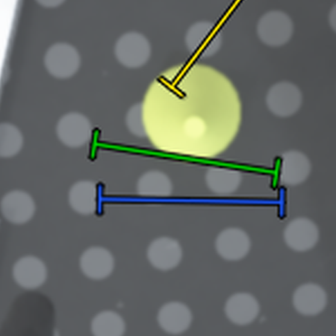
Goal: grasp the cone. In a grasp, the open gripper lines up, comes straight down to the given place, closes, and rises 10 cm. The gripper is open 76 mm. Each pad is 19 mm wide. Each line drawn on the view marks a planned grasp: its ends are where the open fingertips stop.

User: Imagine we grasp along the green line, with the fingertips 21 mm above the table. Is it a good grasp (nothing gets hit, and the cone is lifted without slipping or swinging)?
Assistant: No.
